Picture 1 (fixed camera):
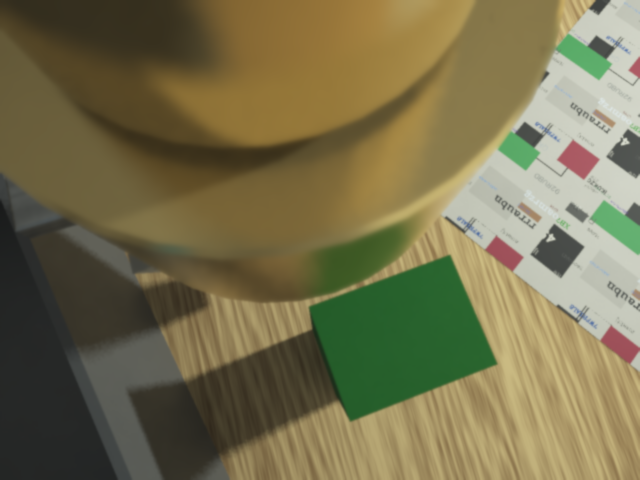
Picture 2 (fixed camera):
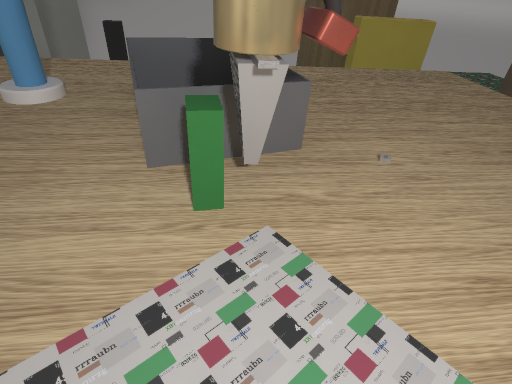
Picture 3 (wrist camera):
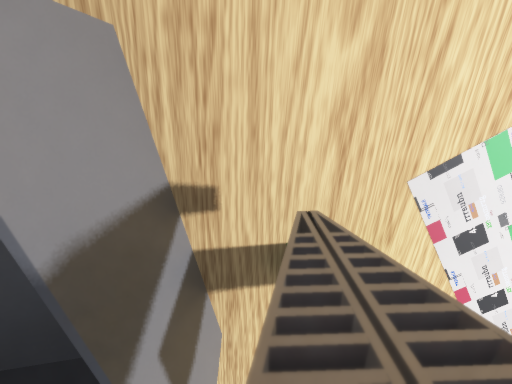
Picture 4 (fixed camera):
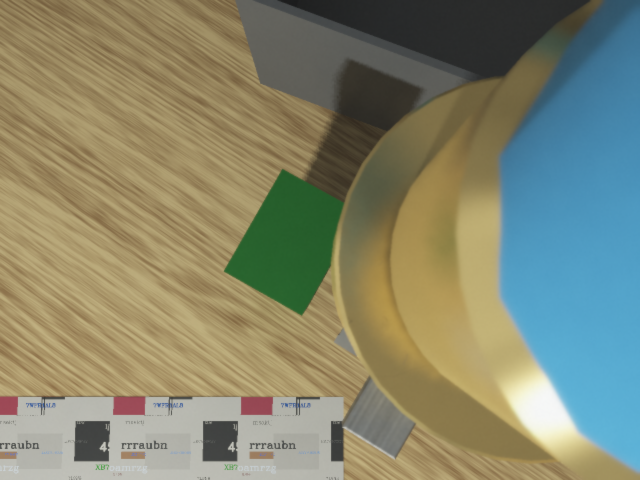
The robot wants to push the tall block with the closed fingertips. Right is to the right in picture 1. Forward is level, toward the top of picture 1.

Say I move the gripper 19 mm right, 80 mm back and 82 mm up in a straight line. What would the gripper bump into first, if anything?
The tall block
